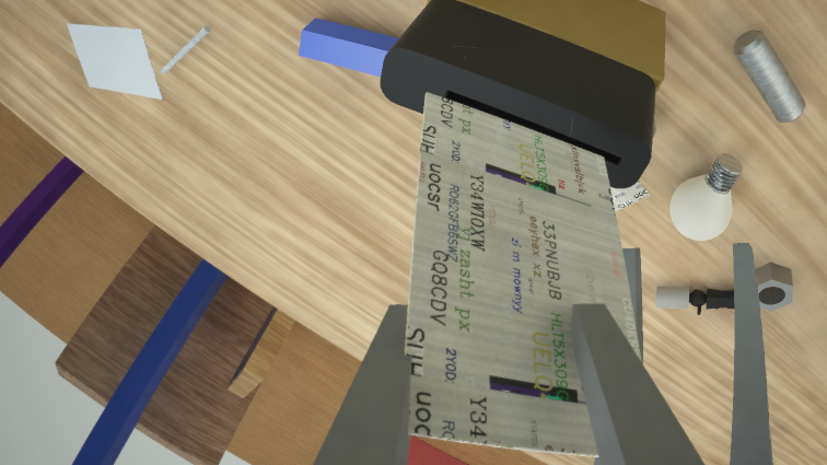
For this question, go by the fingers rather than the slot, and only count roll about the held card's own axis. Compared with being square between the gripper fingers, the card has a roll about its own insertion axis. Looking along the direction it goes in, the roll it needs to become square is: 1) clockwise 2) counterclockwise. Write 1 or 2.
2

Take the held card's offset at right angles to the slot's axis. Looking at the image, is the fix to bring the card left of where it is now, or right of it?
The fix is to bring it right.

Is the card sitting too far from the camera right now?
No

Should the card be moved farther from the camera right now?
Yes

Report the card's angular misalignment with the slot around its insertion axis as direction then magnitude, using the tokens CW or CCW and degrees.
CW 12

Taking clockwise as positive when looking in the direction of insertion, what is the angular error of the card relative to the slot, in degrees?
12°

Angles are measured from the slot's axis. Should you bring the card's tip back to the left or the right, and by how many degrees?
The right, 17°

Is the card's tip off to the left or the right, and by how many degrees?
The left, 17°

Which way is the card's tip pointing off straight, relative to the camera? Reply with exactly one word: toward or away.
toward

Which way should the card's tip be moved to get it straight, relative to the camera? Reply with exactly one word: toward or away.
away
